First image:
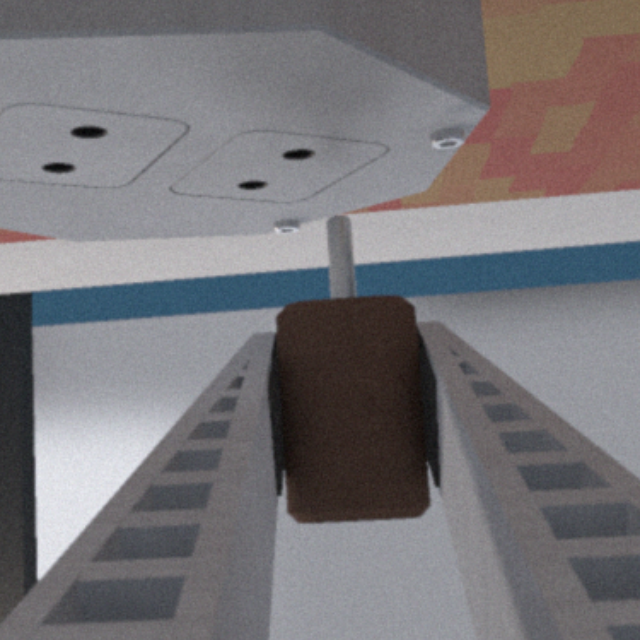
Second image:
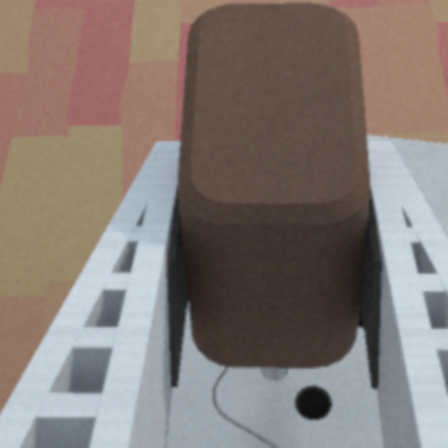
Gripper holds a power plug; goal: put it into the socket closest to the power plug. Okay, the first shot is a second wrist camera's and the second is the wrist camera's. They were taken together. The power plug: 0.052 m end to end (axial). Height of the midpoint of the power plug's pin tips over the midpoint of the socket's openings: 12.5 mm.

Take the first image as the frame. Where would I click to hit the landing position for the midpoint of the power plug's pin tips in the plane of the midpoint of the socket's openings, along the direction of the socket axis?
(334, 166)
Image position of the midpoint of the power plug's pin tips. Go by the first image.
(338, 231)
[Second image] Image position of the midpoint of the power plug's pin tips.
(274, 314)
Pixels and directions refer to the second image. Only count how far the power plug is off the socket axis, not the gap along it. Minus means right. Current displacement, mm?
11.2 mm
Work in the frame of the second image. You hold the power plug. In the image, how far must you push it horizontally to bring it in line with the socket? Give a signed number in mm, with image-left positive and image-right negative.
-11.2 mm
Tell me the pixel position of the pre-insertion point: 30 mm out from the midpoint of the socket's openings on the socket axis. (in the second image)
(348, 251)
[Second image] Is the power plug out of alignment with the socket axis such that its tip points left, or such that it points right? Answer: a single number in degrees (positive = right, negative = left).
0
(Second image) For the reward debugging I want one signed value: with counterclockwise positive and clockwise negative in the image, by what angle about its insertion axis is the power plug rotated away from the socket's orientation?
31°
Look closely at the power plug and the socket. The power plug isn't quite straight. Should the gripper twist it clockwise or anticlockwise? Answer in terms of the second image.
clockwise
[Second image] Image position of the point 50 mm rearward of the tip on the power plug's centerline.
(273, 105)
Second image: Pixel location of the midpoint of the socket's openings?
(341, 357)
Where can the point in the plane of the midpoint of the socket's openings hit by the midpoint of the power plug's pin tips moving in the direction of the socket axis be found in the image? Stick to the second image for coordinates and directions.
(274, 356)
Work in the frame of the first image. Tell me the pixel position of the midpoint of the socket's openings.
(274, 170)
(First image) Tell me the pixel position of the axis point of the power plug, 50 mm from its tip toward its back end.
(357, 505)
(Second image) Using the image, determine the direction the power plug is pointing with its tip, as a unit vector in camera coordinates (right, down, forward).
[0.02, 0.74, 0.67]
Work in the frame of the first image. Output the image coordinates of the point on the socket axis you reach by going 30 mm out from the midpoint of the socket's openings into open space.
(284, 328)
